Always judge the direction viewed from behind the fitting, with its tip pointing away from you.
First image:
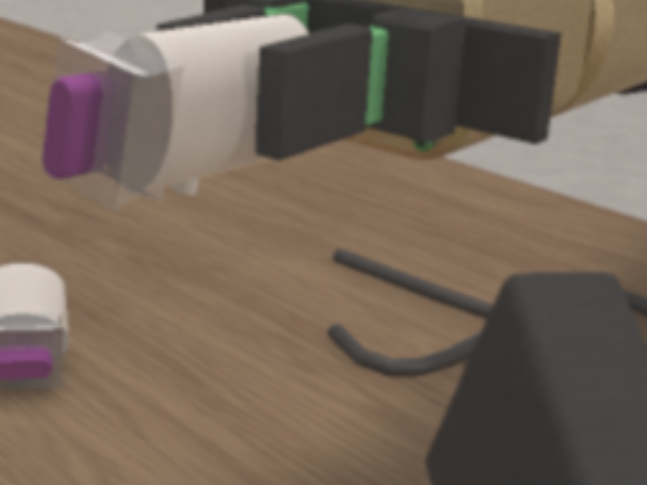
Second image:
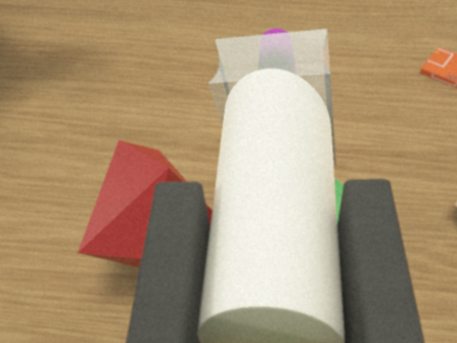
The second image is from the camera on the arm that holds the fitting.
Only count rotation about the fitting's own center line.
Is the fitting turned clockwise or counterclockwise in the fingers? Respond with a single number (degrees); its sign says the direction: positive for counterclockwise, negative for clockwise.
7
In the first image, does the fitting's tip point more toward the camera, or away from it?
toward
